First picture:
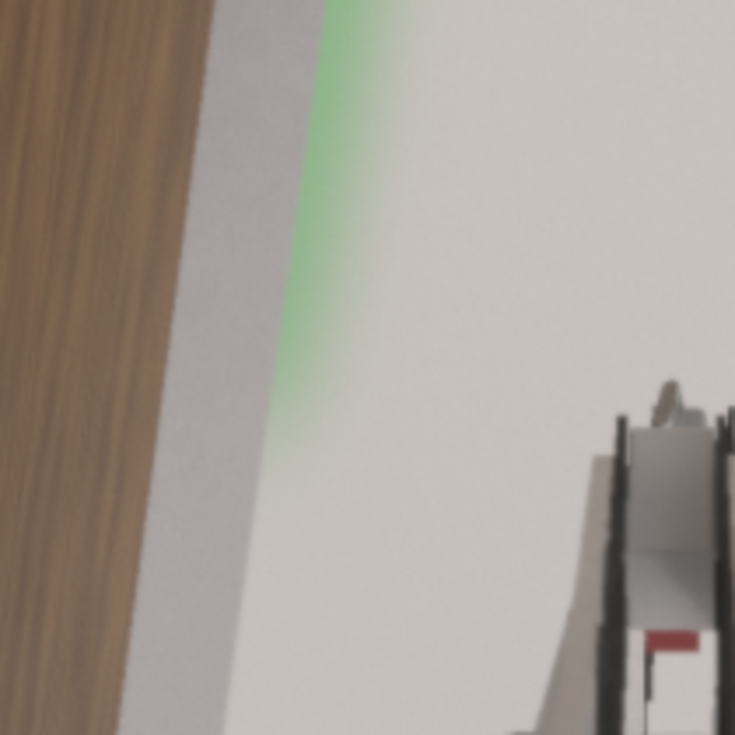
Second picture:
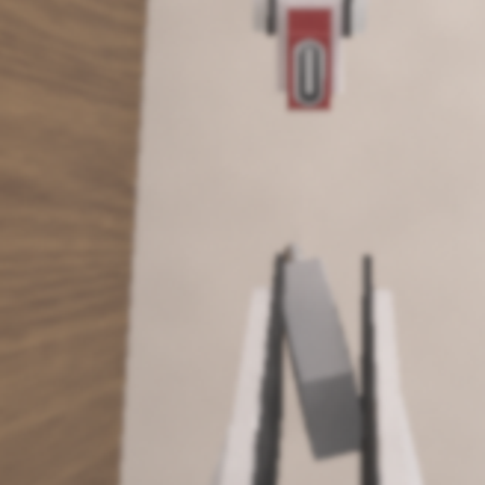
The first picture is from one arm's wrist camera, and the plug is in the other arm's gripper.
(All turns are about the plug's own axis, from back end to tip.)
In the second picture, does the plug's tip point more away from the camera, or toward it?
Away

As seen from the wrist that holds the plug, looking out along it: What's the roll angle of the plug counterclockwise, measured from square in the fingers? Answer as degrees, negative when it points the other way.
9

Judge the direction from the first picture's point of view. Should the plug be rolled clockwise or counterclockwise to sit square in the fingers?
Counterclockwise
